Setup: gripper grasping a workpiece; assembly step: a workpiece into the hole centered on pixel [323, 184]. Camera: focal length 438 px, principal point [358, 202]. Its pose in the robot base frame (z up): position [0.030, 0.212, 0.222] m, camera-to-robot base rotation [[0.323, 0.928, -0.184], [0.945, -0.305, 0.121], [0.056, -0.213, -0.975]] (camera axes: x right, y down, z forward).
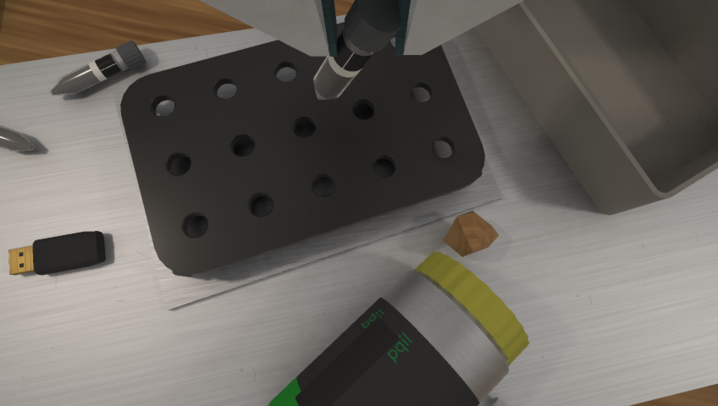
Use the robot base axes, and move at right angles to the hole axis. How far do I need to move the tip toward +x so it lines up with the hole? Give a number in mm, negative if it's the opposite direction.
13.9
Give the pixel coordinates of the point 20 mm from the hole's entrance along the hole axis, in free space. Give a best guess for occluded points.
[322, 172]
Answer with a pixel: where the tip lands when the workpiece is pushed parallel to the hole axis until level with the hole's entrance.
[324, 154]
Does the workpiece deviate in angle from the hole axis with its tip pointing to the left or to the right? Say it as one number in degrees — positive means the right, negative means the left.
-19
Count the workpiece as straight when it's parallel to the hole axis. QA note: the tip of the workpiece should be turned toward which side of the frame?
Right
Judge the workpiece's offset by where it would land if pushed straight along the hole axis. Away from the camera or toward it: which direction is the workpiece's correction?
Toward the camera.
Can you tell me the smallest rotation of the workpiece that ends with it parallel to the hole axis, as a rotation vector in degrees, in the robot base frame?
[18, -6, 0]
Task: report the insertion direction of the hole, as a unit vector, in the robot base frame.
[0.00, 0.00, -1.00]
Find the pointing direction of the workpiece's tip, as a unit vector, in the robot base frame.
[-0.10, -0.31, -0.95]
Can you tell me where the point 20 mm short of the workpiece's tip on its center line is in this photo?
[340, 67]
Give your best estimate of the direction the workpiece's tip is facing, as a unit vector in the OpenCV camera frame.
[-0.38, 0.20, 0.90]
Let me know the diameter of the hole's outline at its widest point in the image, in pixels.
23
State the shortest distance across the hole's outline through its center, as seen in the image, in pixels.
22
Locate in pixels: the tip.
[320, 96]
